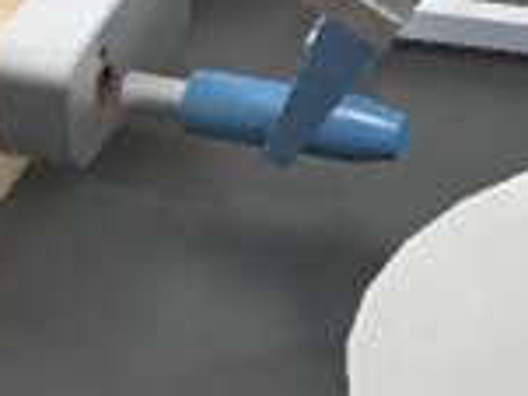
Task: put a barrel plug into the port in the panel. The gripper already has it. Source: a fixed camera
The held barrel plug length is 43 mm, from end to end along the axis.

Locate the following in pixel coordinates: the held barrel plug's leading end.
(123, 89)

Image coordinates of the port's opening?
(105, 85)

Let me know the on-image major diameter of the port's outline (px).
44 px

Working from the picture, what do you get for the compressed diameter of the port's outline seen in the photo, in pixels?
17 px

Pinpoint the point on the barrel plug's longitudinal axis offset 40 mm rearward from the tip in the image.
(382, 134)

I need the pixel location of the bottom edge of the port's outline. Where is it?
(101, 107)

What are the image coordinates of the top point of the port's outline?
(109, 64)

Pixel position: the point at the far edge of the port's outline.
(113, 87)

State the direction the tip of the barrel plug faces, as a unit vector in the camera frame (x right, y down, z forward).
[-0.96, -0.15, 0.24]

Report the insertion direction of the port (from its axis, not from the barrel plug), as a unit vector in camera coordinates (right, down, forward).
[-0.96, -0.15, 0.24]

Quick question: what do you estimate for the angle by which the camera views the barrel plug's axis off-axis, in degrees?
68°

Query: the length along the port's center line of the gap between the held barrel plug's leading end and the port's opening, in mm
1.6 mm

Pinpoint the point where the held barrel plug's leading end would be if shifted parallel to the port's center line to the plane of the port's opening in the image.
(113, 87)

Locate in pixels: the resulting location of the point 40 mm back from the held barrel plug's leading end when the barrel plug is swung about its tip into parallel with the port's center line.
(382, 134)
